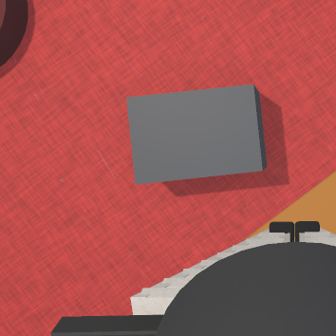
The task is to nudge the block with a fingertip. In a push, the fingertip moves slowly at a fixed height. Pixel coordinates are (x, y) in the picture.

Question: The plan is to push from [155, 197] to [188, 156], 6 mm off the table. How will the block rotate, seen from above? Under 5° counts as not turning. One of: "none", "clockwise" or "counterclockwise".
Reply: clockwise
